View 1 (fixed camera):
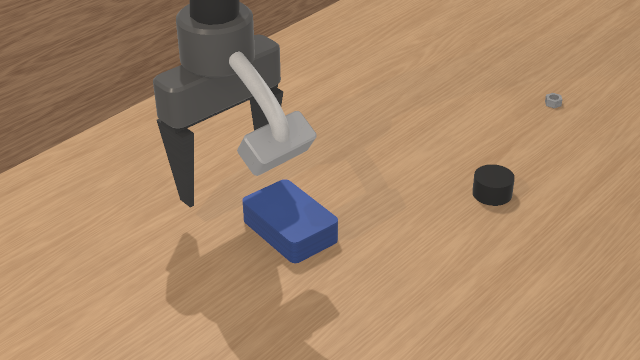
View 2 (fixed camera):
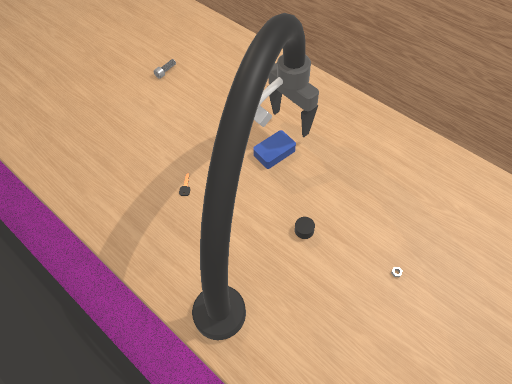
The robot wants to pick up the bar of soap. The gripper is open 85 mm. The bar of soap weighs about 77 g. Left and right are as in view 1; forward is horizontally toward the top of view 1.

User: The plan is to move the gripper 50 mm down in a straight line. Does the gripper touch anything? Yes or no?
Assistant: Yes
